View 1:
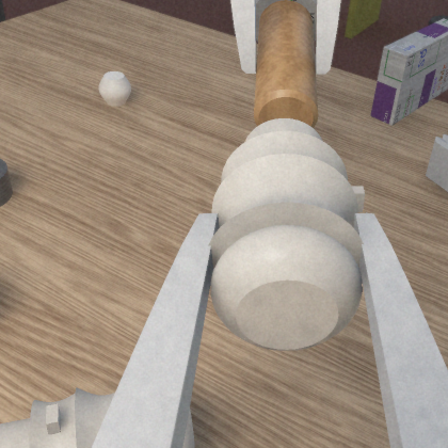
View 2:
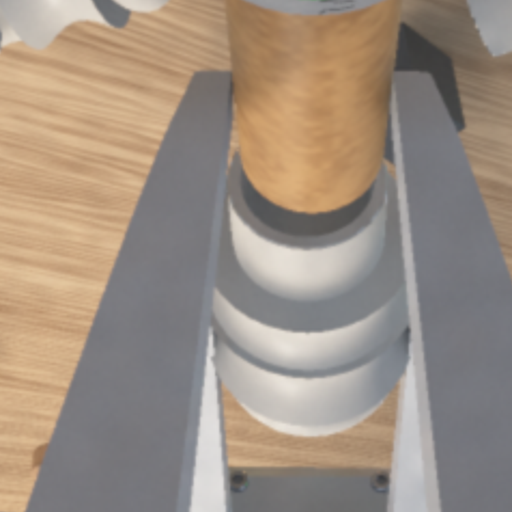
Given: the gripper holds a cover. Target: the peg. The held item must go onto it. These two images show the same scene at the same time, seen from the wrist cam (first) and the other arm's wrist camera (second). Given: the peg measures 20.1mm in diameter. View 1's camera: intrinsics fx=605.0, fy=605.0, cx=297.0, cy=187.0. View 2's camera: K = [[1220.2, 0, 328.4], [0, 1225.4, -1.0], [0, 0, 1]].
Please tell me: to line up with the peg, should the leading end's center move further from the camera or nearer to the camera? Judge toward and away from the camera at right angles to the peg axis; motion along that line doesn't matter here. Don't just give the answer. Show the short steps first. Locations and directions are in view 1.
View 1: leading end at [283, 153], peg at [285, 119]
View 2: leading end at [307, 177], peg at [311, 150]
Let g be the gap along the axis, d the offset away from view 1's camera, and s the offset to the right in view 1
s ≈ -0.6 mm
In view 1 it looks 10.2 mm out along the axis: 0.63 g + 0.78 d = 10.2
In view 2 it looks 4.1 mm out along the axis: 0.43 g - 0.9 d = 4.1
Solving: g = 13.7 mm, d = 2.0 mm
Answer: Nearer

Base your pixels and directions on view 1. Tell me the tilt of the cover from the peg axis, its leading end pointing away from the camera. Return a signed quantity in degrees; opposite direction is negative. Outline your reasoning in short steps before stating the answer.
If it were straight, the cover would be seen about 42° from end-on
It's seen about 33° from end-on
Its rear end leans 42 - 33 = 9° nearer to the camera, so its leading end points further from the camera
Answer: 9

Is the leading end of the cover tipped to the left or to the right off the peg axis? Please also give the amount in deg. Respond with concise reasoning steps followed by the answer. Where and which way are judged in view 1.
Leading end at [283, 153]
50 mm back along its center line: [286, 273]
If it were straight, that would be at [283, 294]
The difference has a component of 2.9 px to the right
At about 4.27 px/mm, that's 2.9 / 4.27 = 0.7 mm
Its rear end leans asin(0.7 / 50) = 1° that way, so its leading end points to the left
Answer: Left, 1°

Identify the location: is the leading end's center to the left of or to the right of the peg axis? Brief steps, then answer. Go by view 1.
Leading end at [283, 153], peg at [285, 119]
Gap along the axis ≈ 13.7 mm
Pushed straight on, it lands at [284, 124]
Its miss has a component of 2.0 px to the left
Scale that way ≈ 3.22 px/mm
Offset = 2.0 / 3.22 = 0.6 mm
Answer: Left
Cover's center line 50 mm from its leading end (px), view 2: [310, 330]
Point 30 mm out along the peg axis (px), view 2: [311, 231]
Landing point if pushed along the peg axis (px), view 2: [307, 136]

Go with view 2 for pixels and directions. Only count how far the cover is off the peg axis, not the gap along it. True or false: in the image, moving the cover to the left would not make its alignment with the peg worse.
False

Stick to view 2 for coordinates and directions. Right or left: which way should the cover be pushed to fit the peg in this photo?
It should be pushed to the right.
